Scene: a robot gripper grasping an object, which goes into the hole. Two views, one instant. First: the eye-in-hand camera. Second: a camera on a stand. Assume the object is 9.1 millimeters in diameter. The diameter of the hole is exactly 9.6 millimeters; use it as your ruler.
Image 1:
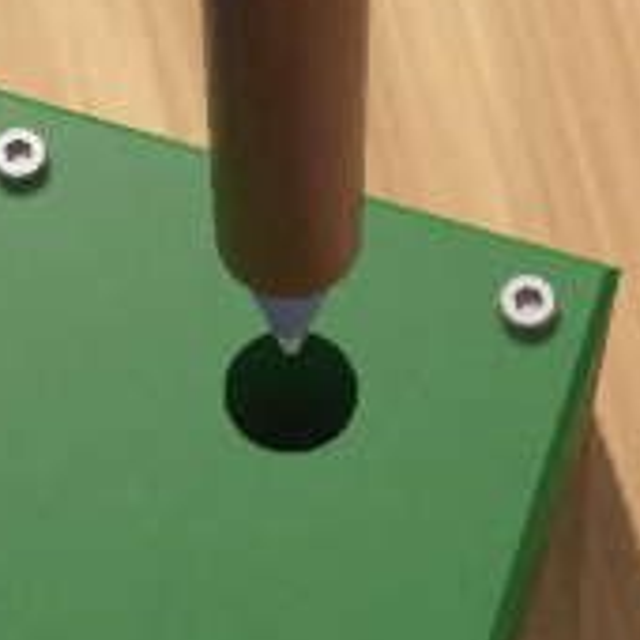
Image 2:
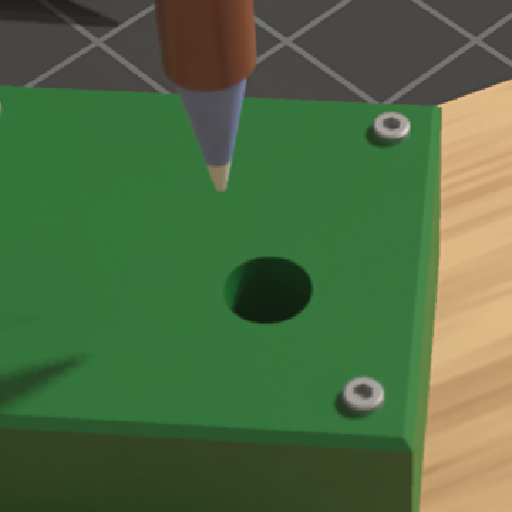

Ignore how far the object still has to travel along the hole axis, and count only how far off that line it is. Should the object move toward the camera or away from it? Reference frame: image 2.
away
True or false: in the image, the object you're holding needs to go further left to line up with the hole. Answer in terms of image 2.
False
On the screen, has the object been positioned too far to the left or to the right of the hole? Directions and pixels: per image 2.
It has been positioned too far to the left.
